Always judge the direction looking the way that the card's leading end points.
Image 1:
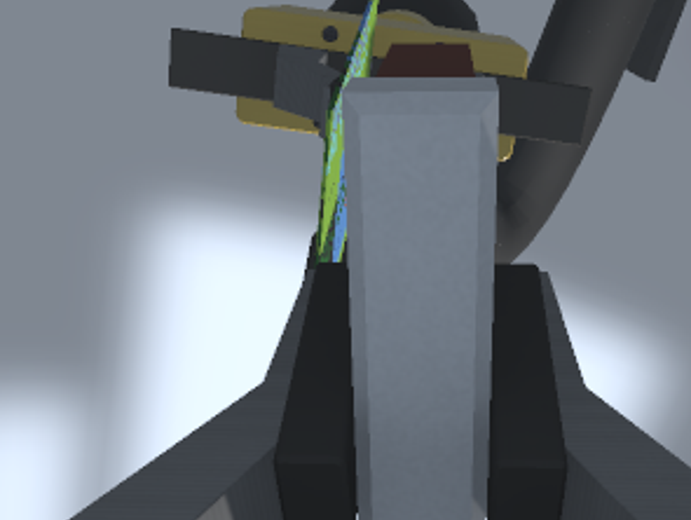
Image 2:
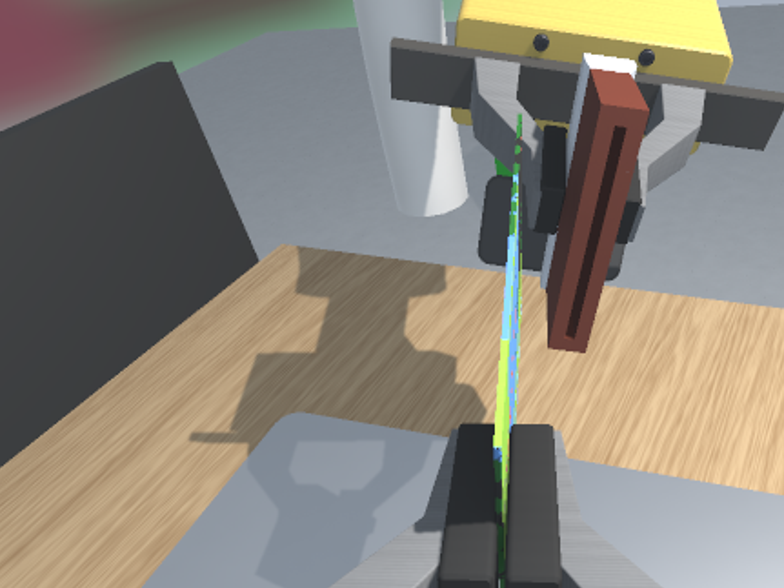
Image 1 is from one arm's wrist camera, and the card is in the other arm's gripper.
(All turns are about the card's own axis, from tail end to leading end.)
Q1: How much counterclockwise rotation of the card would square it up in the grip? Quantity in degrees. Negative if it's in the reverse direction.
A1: 0
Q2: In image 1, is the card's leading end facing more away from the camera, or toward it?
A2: toward
